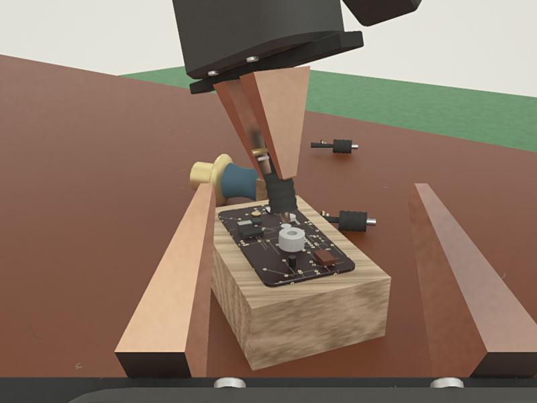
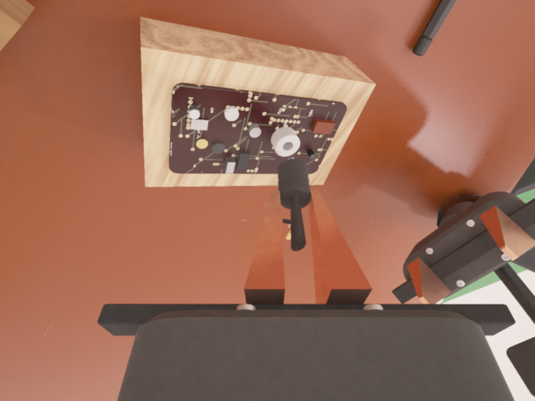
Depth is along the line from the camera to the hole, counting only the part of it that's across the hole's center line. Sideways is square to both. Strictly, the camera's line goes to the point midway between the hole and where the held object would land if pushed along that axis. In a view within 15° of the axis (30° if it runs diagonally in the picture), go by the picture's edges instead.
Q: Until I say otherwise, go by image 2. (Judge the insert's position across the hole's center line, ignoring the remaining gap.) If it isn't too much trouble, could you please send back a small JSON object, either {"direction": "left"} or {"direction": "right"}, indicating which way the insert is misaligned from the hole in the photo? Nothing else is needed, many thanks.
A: {"direction": "left"}
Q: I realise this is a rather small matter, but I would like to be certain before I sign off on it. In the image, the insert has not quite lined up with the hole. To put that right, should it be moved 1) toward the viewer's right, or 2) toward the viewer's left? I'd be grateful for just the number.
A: 1
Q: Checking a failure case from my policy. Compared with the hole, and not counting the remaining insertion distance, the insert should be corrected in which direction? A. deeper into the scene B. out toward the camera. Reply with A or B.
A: B
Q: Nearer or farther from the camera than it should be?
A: farther
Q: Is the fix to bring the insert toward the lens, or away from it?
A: Toward the lens, 3.3 mm.
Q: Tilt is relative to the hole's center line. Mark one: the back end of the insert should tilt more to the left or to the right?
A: right
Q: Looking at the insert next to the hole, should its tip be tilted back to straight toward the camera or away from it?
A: Its tip should be tilted back toward the camera.
